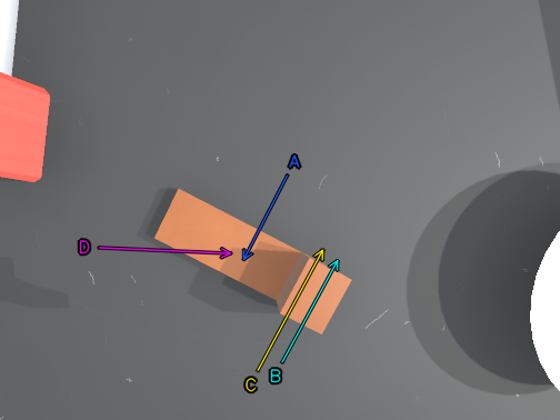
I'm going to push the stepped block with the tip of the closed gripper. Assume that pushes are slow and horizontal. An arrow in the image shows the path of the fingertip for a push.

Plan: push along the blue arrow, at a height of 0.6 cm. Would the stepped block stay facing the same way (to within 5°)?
No
